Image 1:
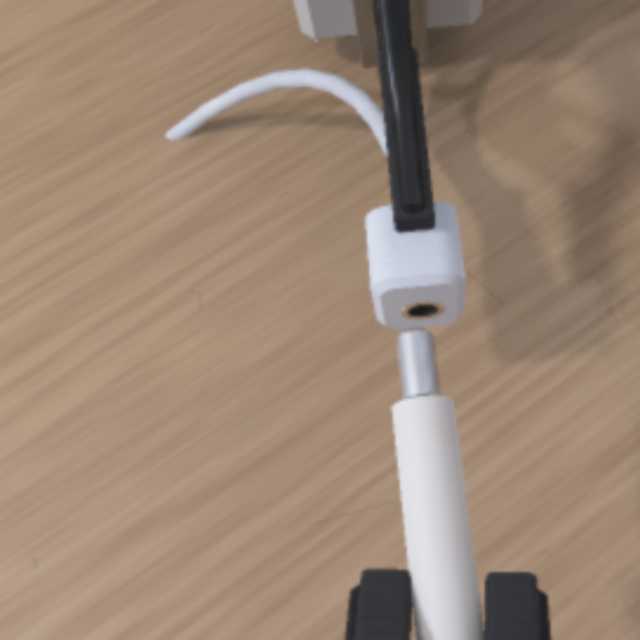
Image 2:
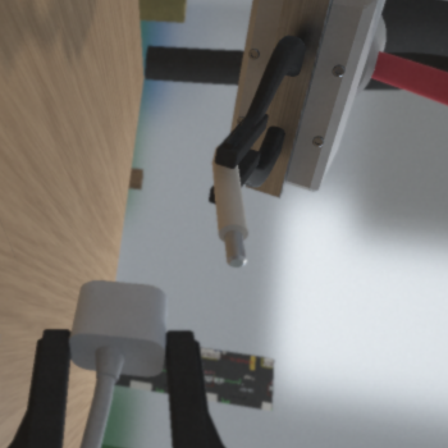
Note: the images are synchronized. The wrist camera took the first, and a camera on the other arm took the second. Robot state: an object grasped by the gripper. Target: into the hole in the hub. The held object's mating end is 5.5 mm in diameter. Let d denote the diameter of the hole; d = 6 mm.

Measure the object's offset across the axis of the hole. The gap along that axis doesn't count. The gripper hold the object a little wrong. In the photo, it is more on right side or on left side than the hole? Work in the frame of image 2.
Right side
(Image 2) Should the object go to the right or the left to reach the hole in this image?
The left
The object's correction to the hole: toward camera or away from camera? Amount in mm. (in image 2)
Toward camera, 4.5 mm.
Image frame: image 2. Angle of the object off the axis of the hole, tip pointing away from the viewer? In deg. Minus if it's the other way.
1
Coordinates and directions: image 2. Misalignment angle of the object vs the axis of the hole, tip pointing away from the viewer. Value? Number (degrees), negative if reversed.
1
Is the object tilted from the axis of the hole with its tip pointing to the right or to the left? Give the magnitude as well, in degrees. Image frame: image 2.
1° right
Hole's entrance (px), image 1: (423, 310)
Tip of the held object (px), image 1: (414, 332)
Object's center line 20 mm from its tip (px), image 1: (430, 467)
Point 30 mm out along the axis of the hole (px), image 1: (439, 468)
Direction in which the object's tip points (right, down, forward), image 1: [-0.11, -0.92, 0.38]
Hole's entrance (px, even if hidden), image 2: (118, 297)
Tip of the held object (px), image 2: (236, 263)
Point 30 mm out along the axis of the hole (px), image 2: (129, 216)
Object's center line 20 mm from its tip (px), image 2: (230, 212)
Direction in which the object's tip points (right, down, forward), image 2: [-0.09, 0.67, -0.74]
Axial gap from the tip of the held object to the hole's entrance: 16.9 mm
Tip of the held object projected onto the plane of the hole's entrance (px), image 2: (241, 314)
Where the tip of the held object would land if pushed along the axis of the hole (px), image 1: (404, 230)
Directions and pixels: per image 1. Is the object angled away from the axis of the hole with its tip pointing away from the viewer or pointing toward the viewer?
Toward
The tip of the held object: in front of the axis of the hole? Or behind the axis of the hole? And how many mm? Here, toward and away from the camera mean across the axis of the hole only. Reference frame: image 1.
32.1 mm in front
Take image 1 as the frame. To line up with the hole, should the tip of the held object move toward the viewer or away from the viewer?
Away
